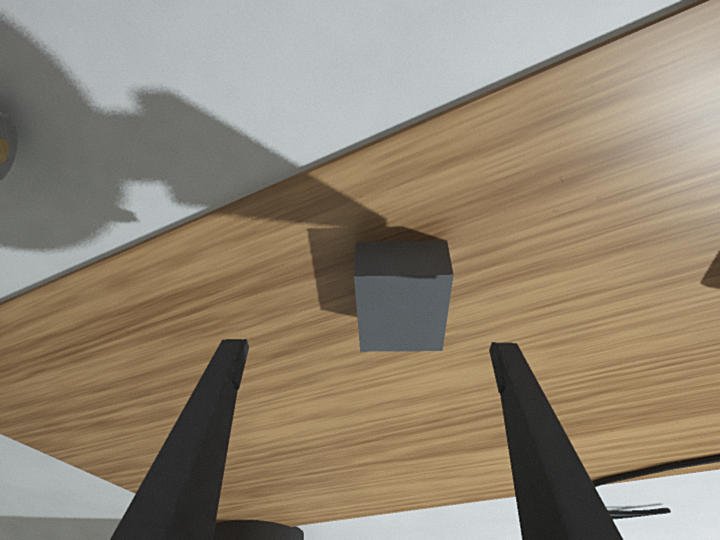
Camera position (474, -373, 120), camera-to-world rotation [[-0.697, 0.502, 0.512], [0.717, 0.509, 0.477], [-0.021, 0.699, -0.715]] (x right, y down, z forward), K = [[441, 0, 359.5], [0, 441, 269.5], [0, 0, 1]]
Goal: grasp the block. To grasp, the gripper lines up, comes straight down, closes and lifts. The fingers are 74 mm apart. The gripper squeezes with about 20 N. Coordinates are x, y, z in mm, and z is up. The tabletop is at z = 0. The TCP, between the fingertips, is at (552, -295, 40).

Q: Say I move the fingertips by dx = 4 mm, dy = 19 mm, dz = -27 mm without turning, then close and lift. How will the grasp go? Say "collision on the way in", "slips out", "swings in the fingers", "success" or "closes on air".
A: success

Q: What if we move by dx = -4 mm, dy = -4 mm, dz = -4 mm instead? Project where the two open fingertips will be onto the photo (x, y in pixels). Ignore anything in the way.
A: (246, 320) and (489, 323)

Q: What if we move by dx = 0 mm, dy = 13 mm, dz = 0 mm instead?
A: (281, 359) and (513, 362)

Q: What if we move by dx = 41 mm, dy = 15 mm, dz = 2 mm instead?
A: (217, 411) and (419, 414)

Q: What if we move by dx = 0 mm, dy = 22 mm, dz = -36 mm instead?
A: (314, 291) and (505, 293)

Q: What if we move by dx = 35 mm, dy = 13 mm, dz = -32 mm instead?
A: (241, 328) and (420, 330)

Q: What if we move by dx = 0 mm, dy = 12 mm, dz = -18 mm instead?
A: (288, 316) and (501, 319)
